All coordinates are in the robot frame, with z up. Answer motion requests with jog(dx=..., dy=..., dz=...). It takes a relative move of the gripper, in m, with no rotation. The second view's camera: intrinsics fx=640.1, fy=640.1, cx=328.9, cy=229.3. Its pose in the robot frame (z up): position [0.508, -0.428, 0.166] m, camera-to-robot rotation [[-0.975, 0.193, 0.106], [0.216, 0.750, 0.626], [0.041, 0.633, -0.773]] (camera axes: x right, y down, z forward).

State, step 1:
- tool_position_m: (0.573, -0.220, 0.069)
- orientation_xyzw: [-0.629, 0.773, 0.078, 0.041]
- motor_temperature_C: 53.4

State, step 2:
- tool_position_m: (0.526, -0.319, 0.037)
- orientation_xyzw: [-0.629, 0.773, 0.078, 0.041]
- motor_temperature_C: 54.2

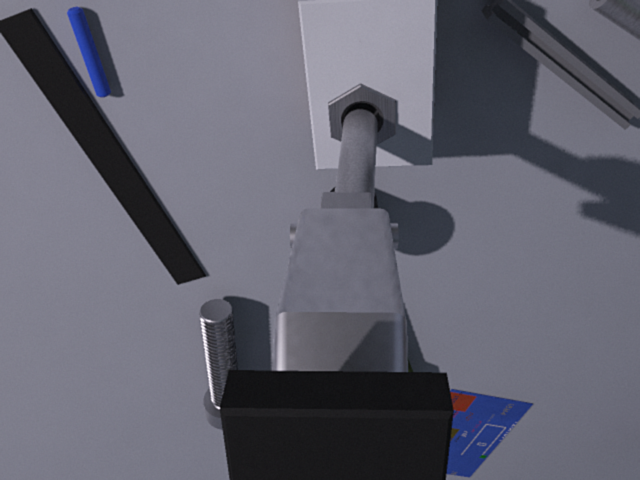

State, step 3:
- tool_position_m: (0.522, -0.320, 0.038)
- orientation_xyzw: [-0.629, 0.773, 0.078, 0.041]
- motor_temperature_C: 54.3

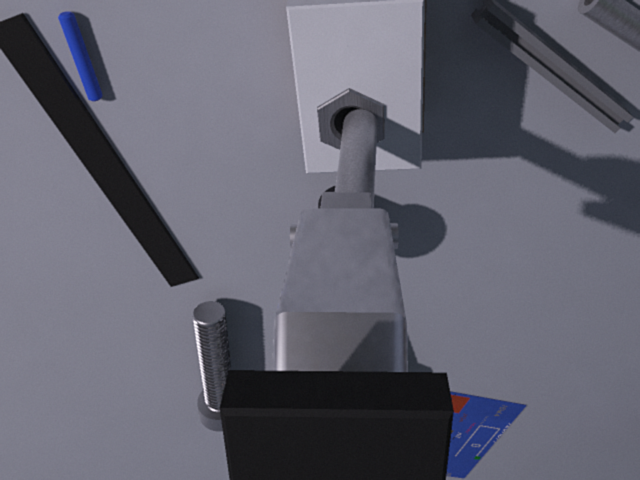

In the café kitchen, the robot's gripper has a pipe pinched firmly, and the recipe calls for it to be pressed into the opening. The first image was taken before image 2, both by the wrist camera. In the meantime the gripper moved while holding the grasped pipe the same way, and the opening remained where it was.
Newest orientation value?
[-0.629, 0.773, 0.078, 0.041]
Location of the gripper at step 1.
(0.573, -0.220, 0.069)
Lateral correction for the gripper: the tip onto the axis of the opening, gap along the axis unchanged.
jog(dx=0.003, dy=0.000, dz=0.000)
